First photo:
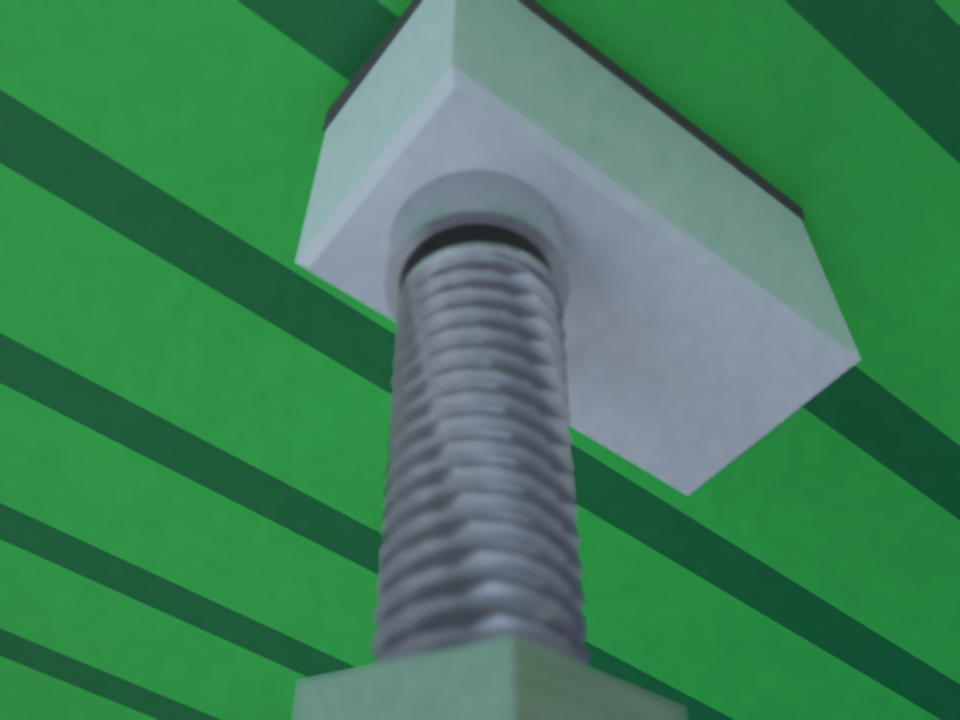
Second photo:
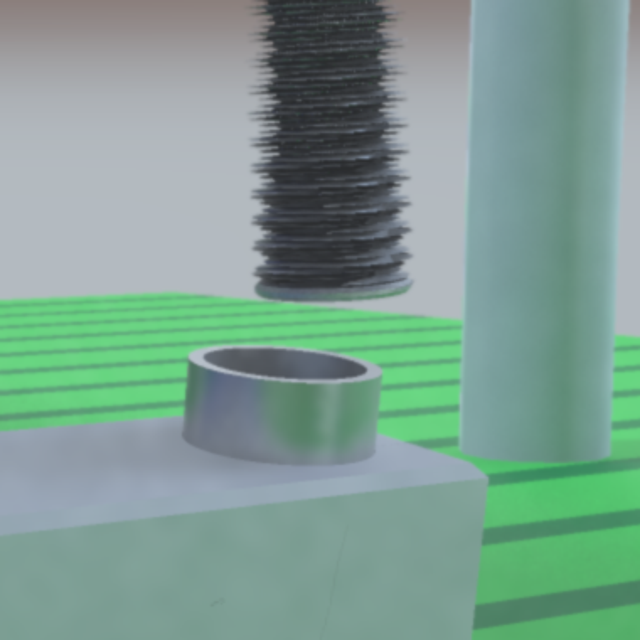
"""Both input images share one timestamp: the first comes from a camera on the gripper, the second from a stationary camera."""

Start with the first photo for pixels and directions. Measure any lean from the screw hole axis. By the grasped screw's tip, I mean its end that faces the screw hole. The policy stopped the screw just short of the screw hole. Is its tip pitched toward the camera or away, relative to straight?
Its tip is pitched toward the camera.

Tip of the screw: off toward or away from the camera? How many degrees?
Toward, 6.7°

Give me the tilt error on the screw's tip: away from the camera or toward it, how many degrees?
Toward the camera, 6.7°

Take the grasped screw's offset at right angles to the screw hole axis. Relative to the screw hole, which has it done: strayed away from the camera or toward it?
toward
